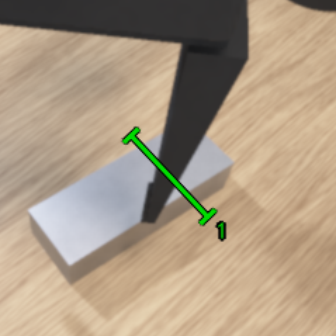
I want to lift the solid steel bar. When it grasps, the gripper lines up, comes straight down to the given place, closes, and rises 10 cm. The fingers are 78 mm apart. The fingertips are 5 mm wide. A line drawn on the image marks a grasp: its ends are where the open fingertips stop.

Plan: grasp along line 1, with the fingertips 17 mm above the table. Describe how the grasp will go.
It swings in the fingers, since they grip too far from its center of mass.
